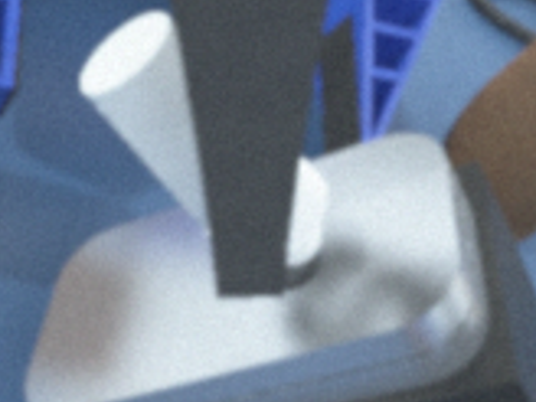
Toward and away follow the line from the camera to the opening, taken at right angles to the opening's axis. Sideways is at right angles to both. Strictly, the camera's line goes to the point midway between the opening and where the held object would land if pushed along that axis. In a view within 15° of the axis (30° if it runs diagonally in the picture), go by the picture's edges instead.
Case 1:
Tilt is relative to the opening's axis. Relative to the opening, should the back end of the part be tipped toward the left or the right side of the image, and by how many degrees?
Toward the right side, 7 degrees
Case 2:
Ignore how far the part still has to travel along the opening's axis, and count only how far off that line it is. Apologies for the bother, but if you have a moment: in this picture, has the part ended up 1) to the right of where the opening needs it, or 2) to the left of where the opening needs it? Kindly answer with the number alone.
1
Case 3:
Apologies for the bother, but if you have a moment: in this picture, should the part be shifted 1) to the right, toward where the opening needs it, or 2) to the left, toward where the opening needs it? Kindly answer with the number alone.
2
